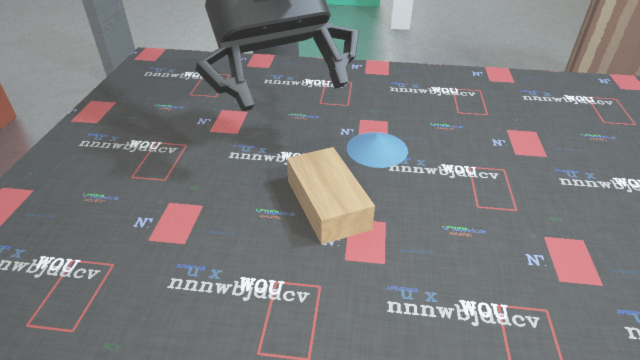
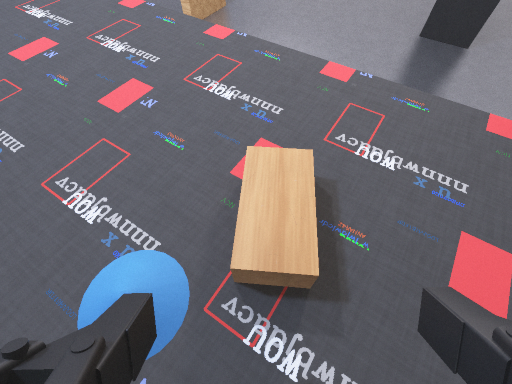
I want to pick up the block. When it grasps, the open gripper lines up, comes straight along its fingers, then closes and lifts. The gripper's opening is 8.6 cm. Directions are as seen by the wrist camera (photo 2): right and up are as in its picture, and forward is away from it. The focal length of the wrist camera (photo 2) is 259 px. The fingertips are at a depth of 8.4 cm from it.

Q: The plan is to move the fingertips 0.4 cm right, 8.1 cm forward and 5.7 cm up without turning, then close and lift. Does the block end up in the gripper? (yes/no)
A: no

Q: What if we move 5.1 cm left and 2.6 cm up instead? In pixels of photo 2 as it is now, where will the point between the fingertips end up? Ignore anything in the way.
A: (130, 230)

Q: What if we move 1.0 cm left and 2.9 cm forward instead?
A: (256, 281)

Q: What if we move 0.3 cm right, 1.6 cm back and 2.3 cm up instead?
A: (306, 252)

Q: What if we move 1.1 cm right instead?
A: (320, 312)
